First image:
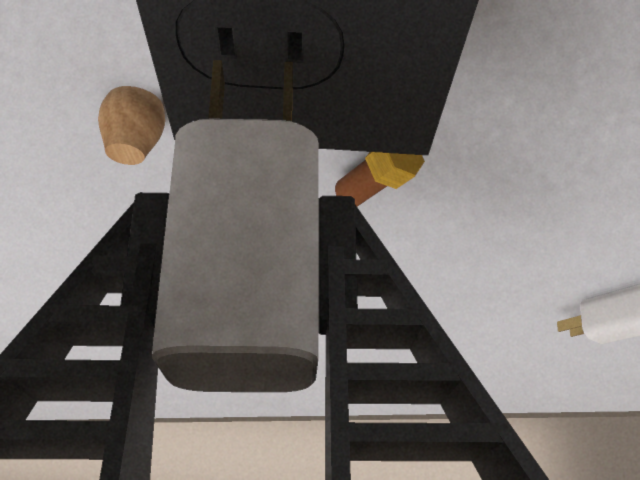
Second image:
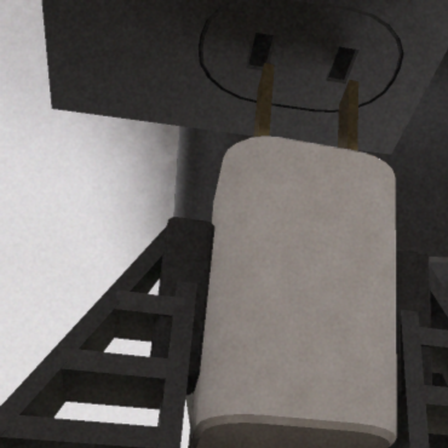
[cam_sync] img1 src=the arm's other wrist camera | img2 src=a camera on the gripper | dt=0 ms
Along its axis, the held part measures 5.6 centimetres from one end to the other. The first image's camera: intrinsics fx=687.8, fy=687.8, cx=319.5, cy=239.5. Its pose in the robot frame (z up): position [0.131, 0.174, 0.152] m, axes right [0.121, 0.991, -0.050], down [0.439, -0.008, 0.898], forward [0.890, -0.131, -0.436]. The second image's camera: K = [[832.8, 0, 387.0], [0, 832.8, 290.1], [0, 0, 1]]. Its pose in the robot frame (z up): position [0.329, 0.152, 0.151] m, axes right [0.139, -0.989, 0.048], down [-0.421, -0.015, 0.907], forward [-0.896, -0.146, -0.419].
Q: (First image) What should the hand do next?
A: Tilt the held part's back end 3° left, pivoting on its tip. Move the held part 1 mm right and 1 mm to the near side. Then push it straight in.
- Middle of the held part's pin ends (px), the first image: [254, 71]
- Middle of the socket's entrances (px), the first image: [260, 45]
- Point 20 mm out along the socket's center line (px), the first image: [250, 135]
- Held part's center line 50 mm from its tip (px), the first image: [240, 332]
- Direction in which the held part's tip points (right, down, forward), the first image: [0.00, -0.90, 0.43]
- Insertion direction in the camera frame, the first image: [0.05, -0.90, 0.44]
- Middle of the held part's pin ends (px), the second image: [307, 83]
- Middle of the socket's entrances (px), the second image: [301, 59]
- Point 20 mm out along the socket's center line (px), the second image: [302, 168]
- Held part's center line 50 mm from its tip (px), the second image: [291, 401]
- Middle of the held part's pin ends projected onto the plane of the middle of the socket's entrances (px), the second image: [307, 56]
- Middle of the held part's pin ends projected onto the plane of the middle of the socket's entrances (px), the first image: [256, 48]
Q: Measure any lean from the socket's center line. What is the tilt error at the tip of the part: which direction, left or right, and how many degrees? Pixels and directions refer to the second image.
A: Right, 3°
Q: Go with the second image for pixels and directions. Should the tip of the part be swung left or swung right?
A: It should be swung left.
